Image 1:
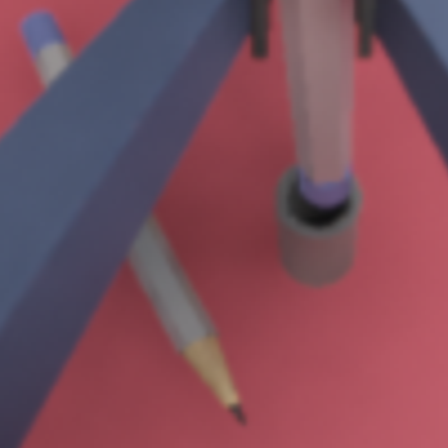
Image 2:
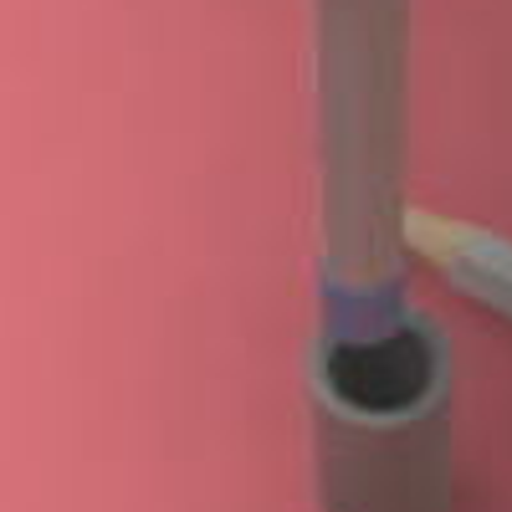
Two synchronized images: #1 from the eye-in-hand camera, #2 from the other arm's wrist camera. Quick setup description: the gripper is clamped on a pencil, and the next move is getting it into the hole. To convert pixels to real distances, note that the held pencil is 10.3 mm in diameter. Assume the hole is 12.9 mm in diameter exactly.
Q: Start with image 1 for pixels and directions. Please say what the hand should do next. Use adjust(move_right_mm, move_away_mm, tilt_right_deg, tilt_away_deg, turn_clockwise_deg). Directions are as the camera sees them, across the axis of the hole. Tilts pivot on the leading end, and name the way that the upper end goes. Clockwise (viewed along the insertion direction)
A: adjust(-1.4, 1.3, 2, 1, 0)
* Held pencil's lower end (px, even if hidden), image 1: (326, 183)
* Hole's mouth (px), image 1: (318, 197)
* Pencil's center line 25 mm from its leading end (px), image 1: (323, 134)
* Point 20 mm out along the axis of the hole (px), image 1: (319, 159)
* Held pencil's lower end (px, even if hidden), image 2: (363, 313)
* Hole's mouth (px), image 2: (380, 361)
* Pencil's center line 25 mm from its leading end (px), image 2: (361, 192)
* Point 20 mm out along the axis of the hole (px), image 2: (377, 277)
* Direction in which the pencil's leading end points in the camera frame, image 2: [0.00, 0.42, 0.91]
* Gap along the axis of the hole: 10.9 mm
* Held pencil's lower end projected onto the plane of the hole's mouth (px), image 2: (365, 357)
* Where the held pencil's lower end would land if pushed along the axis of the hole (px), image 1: (325, 203)

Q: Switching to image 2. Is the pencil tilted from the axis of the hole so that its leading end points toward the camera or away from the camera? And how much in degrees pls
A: Toward, 2°

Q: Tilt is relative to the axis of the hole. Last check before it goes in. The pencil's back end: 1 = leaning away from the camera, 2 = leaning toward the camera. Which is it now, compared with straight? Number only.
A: 1
